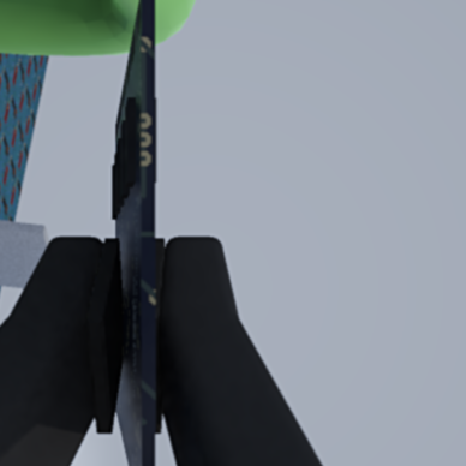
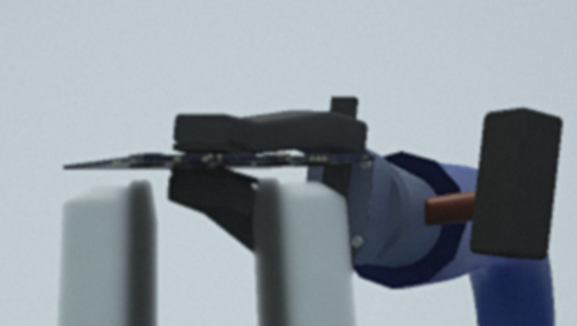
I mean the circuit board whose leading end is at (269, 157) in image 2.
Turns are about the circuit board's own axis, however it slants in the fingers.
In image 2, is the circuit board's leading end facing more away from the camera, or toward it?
toward
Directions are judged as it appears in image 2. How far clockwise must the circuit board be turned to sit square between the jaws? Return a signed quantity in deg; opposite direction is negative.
9
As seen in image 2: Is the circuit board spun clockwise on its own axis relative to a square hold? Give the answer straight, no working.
no
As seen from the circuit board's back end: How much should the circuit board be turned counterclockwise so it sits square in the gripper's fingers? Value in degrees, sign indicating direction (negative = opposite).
9
